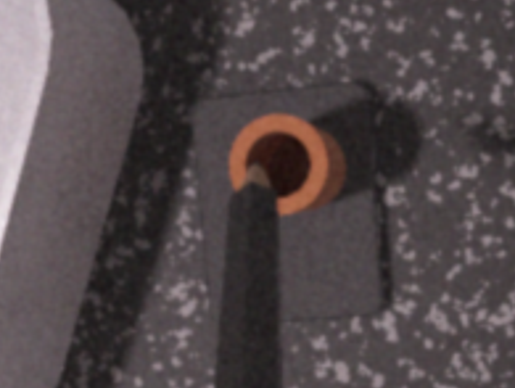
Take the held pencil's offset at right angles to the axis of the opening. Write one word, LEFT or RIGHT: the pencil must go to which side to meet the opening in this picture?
LEFT
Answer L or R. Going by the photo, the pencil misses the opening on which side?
R
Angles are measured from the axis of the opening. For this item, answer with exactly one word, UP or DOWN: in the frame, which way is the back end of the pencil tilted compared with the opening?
DOWN
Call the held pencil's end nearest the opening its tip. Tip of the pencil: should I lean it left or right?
Right.
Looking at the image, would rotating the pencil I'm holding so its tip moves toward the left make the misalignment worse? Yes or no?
Yes
